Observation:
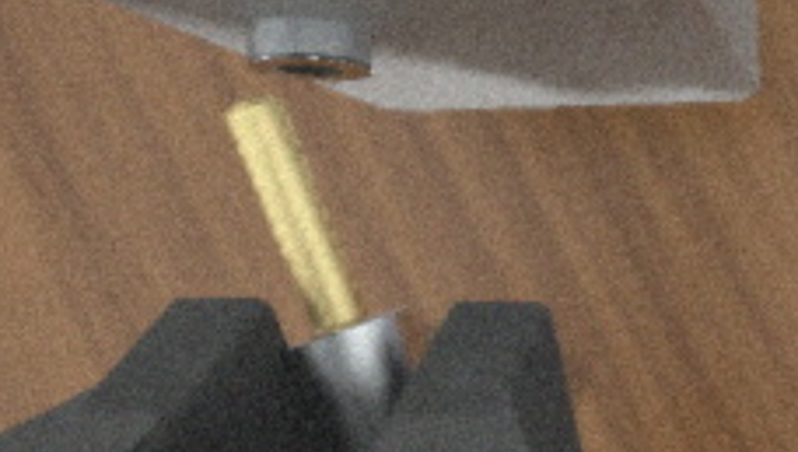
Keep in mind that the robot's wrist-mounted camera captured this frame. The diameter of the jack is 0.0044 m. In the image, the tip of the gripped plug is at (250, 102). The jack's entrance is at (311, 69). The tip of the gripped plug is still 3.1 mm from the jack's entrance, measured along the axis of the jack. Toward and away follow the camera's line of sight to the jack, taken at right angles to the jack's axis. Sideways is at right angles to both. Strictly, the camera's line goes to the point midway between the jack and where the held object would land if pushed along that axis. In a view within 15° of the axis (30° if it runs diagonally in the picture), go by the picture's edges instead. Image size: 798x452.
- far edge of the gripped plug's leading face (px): (251, 105)
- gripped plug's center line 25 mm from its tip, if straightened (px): (257, 439)

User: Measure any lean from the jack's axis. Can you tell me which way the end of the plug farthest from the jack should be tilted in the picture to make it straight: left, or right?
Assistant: Left
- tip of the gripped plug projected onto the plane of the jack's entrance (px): (250, 61)
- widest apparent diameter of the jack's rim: 64 px
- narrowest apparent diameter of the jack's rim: 11 px

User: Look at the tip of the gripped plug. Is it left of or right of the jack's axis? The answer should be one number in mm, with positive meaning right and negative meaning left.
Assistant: -4

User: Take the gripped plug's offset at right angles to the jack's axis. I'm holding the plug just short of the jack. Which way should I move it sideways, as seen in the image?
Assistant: Right.
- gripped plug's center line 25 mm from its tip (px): (378, 412)
